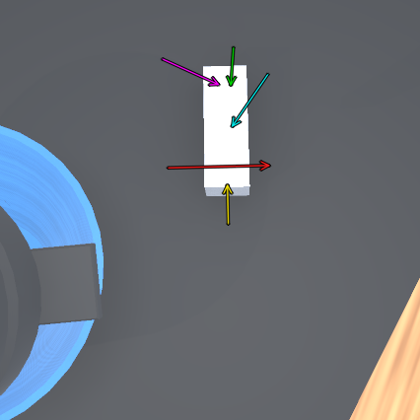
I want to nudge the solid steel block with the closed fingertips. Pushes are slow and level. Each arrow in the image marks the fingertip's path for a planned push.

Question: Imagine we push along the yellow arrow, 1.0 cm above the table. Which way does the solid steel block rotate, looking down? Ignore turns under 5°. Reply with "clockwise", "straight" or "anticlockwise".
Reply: straight

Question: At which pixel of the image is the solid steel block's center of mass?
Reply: (226, 131)

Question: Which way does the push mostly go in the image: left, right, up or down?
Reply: up

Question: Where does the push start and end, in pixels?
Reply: From (228, 223) to (227, 185)
